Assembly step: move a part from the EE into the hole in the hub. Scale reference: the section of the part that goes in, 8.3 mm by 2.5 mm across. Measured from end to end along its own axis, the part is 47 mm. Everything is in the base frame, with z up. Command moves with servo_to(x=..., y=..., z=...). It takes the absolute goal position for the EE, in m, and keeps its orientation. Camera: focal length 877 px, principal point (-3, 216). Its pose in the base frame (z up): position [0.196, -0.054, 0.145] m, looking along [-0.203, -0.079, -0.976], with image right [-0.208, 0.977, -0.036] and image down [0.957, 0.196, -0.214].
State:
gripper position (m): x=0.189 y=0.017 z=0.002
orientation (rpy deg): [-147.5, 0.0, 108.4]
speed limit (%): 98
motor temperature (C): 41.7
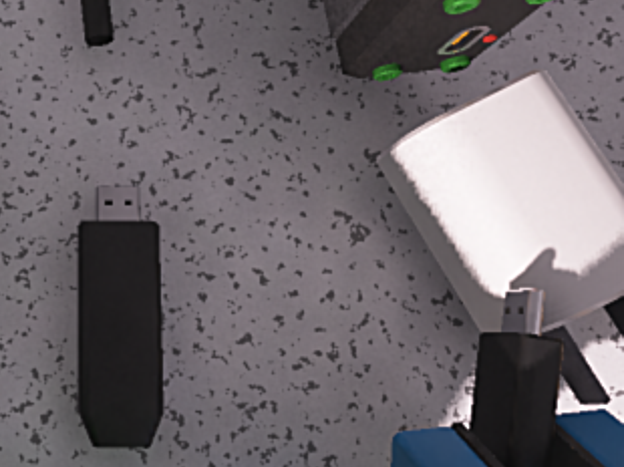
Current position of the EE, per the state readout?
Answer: x=0.189 y=0.017 z=0.002
